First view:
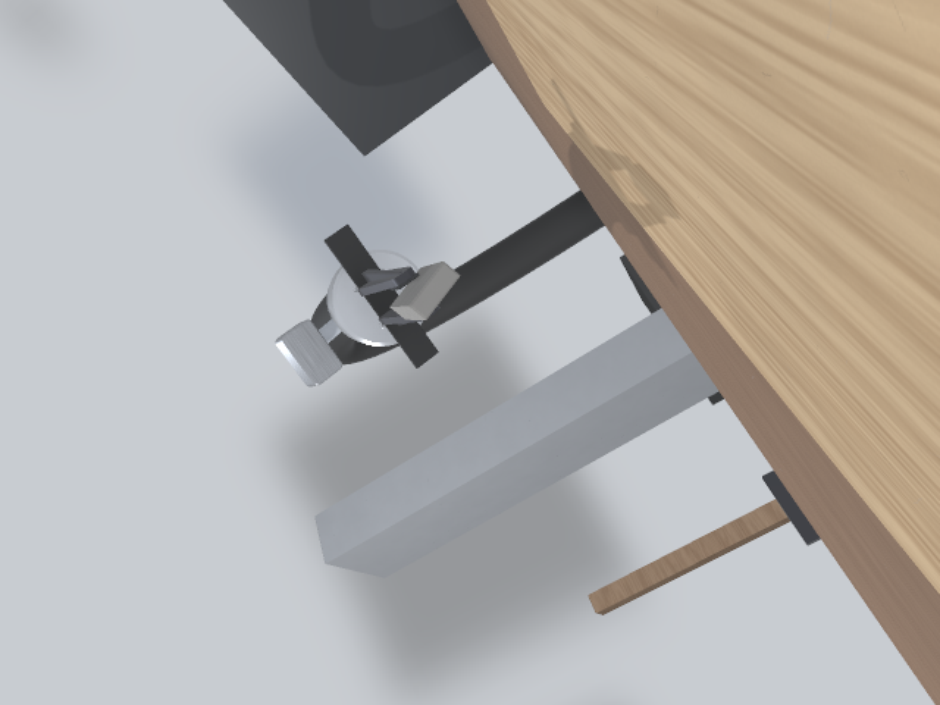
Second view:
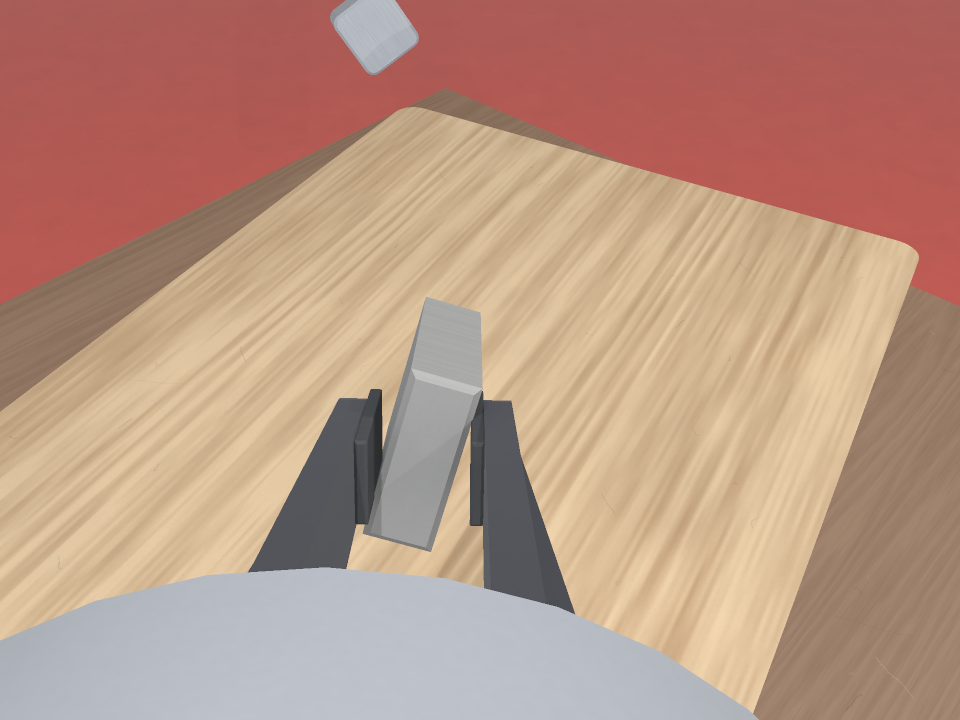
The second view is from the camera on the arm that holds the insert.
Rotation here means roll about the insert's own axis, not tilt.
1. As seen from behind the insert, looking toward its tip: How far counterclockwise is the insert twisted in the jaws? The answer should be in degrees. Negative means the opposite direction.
-16

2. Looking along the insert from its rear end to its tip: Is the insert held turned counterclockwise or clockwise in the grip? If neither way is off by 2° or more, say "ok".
clockwise
